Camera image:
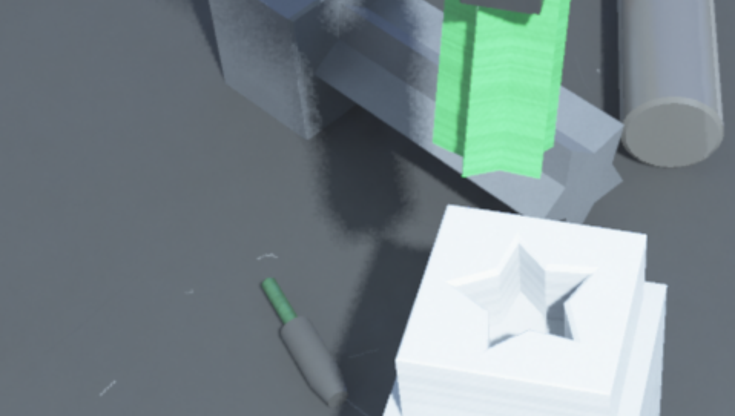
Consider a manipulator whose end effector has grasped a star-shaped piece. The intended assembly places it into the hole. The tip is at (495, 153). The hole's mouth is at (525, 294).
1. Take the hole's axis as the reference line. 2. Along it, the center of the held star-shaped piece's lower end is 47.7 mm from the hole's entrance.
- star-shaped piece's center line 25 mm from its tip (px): (507, 29)
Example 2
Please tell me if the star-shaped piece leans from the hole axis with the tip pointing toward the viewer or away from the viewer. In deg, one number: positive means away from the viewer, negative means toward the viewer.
-20
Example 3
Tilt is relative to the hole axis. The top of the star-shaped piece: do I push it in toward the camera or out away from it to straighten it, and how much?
In toward the camera, 20 degrees
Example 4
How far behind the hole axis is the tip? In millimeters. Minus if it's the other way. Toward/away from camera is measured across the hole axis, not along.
-4.3
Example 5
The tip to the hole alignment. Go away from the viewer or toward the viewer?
away
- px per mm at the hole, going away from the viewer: 3.8
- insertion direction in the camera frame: [-0.01, 0.71, 0.70]
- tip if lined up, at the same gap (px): (519, 135)
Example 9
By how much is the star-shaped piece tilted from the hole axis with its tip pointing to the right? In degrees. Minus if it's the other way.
-7
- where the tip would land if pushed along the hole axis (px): (503, 312)
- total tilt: 22°
